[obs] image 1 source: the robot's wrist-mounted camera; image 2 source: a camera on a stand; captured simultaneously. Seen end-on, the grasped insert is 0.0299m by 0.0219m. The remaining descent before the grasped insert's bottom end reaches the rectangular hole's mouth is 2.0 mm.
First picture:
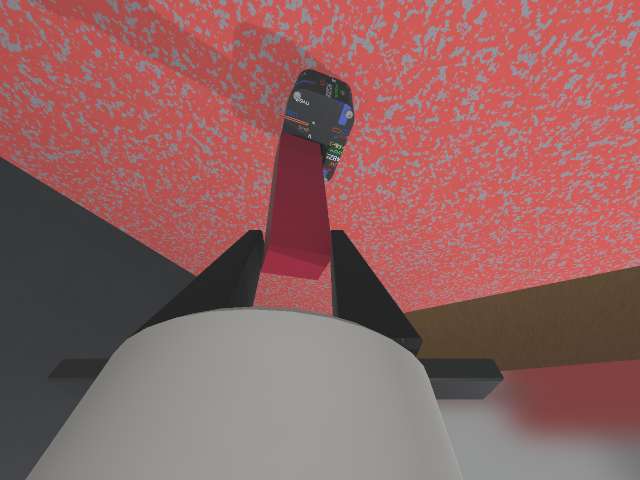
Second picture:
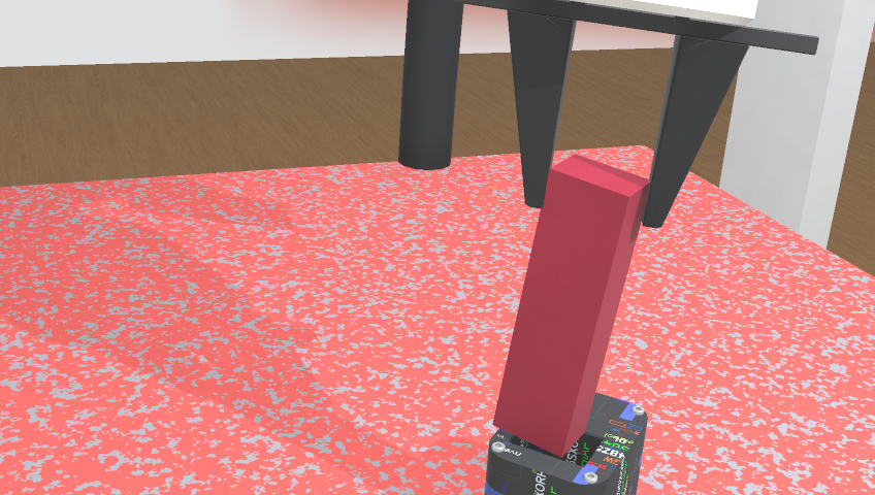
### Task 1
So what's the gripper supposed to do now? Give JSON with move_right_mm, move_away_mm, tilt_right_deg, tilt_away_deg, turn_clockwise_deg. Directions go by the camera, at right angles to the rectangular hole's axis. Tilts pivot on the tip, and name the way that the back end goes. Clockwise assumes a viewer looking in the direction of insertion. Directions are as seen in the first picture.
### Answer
{"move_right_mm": 7.9, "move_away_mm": 1.0, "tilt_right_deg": -7, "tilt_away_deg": 0, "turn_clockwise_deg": -3}

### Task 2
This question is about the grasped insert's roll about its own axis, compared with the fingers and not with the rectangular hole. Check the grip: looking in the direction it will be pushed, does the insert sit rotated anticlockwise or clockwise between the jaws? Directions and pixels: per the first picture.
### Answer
It sits rotated clockwise between the jaws.
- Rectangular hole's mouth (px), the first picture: (306, 153)
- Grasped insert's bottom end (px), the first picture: (297, 151)
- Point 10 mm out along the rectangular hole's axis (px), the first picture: (305, 160)
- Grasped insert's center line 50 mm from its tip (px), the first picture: (296, 190)
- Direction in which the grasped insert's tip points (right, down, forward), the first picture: [-0.06, -0.75, 0.66]
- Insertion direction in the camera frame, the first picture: [0.05, -0.73, 0.68]
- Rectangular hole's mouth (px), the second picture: (556, 439)
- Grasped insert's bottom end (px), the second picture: (538, 428)
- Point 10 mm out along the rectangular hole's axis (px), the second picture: (559, 417)
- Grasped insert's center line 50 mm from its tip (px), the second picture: (566, 317)
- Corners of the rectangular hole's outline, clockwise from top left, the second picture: (531, 415), (603, 438), (583, 465), (509, 441)
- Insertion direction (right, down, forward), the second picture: [-0.06, 0.92, 0.39]
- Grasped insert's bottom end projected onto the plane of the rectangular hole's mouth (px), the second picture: (538, 432)
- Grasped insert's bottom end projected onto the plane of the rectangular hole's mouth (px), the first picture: (297, 149)

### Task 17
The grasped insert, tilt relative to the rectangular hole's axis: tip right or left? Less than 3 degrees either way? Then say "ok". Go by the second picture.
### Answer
Left

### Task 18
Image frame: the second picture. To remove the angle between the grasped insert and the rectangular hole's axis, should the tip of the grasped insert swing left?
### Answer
No
